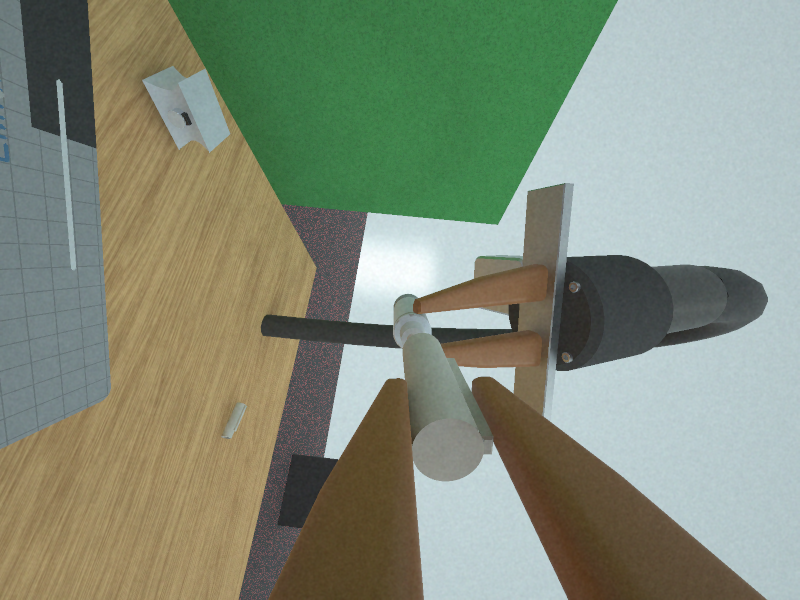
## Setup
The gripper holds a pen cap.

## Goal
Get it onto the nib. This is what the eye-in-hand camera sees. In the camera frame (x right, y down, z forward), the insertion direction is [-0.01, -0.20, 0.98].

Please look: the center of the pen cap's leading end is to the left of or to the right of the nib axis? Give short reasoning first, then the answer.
Leading end at (421, 351), nib at (414, 344)
Gap along the axis ≈ 6.5 mm
Pushed straight on, it lands at (420, 344)
Its miss has a component of 5.7 px to the right
Scale that way ≈ 2.64 px/mm
Offset = 5.7 / 2.64 = 2.2 mm
Answer: Right

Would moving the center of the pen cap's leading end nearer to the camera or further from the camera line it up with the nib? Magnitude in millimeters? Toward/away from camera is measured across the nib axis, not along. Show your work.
Leading end at (421, 351), nib at (414, 344)
Gap along the axis ≈ 6.5 mm
Pushed straight on, it lands at (420, 344)
Its miss has a component of 1.5 px further from the camera
Scale that way ≈ 2.51 px/mm
Offset = 1.5 / 2.51 = 0.6 mm
Answer: 0.6 mm nearer

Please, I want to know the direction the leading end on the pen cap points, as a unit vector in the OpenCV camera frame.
[-0.03, -0.22, 0.98]

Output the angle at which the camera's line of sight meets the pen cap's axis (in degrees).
23

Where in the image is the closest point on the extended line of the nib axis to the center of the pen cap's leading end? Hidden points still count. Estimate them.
(415, 350)

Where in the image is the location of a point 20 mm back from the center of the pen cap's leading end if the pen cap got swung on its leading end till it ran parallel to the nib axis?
(427, 376)
